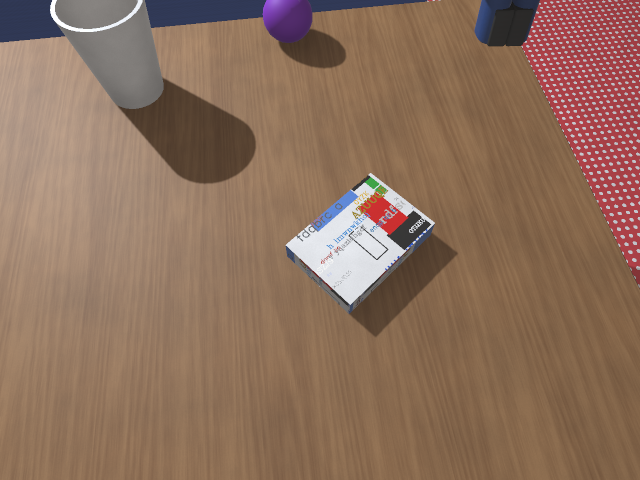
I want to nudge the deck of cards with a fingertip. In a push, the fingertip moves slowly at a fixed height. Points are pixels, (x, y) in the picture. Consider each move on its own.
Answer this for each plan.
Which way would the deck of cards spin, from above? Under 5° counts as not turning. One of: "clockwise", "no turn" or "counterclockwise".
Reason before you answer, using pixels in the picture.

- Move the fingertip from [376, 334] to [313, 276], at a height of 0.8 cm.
Center of mass: [360, 239]
Looking along the push, its line passes 4.6 cm left of the center of mass.
Pushing on the left turns it clockwise.
Answer: clockwise

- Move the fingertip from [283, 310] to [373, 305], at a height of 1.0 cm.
Center of mass: [360, 239]
Looking along the push, its line passes 5.4 cm right of the center of mass.
Pushing on the right turns it counterclockwise.
Answer: counterclockwise

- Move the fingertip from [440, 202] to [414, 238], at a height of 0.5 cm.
Center of mass: [360, 239]
Looking along the push, its line passes 3.2 cm left of the center of mass.
Pushing on the left turns it clockwise.
Answer: clockwise

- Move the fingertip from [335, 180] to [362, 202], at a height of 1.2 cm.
Center of mass: [360, 239]
Looking along the push, its line passes 2.5 cm left of the center of mass.
Pushing on the left turns it clockwise.
Answer: clockwise

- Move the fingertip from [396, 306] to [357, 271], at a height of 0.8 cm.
Center of mass: [360, 239]
Looking along the push, its line passes 2.1 cm left of the center of mass.
Pushing on the left turns it clockwise.
Answer: clockwise

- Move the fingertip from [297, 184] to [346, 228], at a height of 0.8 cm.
Center of mass: [360, 239]
The line of the push goes through the center of mass.
That leaves almost no lever to turn it.
Answer: no turn

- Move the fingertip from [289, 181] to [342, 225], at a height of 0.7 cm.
Center of mass: [360, 239]
The line of the push goes through the center of mass.
That leaves almost no lever to turn it.
Answer: no turn

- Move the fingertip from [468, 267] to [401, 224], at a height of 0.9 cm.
Center of mass: [360, 239]
Looking along the push, its line passes 3.1 cm right of the center of mass.
Pushing on the right turns it counterclockwise.
Answer: counterclockwise
